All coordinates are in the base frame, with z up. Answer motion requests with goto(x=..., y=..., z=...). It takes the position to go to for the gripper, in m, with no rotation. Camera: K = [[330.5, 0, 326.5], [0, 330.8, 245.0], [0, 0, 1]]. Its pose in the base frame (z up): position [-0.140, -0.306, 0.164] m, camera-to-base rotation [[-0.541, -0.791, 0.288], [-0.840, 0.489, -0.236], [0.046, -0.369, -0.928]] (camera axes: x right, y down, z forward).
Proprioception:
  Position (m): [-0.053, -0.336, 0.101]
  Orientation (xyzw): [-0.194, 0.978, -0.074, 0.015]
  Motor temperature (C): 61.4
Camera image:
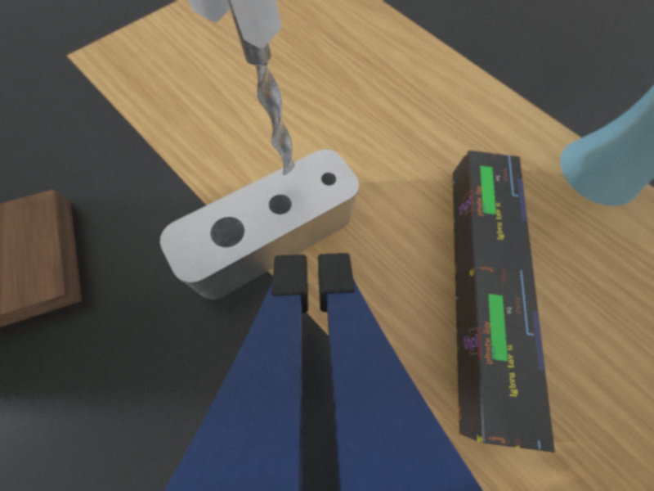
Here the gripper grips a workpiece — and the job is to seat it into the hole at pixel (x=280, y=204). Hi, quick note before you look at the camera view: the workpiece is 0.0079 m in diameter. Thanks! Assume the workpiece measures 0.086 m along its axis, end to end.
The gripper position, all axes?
[-0.053, -0.336, 0.101]
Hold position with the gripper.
goto(x=-0.053, y=-0.336, z=0.101)
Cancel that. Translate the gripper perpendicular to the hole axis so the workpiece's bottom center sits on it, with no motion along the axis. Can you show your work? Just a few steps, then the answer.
Now at [-0.053, -0.336, 0.101]
Move by [-0.007, 0.009, 0.000]
x: -0.053 - 0.007 = -0.060
y: -0.336 + 0.009 = -0.327
z: 0.101 + 0.000 = 0.101
Final answer: goto(x=-0.060, y=-0.327, z=0.101)
